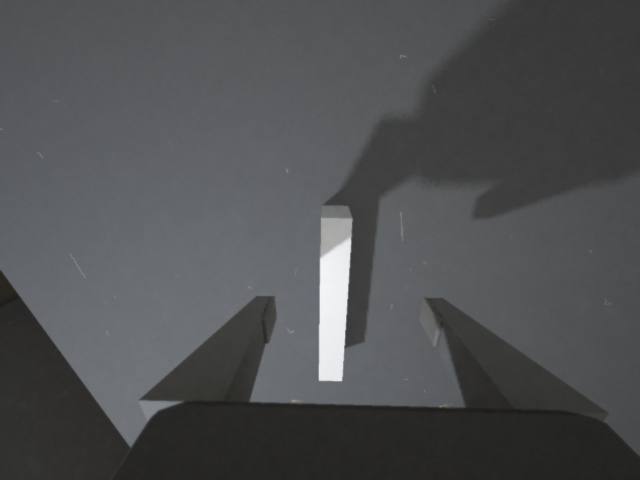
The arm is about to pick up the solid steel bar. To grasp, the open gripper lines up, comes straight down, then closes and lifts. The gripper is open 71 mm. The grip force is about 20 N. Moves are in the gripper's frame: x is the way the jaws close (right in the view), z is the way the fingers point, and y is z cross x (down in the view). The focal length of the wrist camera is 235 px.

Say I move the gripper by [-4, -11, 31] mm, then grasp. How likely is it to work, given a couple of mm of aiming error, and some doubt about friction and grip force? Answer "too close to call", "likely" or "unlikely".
too close to call

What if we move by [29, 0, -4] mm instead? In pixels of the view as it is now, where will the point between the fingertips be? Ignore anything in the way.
[409, 313]

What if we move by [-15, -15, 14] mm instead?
[317, 266]

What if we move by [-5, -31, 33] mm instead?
[336, 225]

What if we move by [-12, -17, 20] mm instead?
[323, 258]

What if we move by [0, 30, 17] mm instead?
[343, 330]

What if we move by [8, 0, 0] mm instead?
[363, 307]

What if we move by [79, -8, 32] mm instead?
[477, 263]

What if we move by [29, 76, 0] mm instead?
[391, 411]
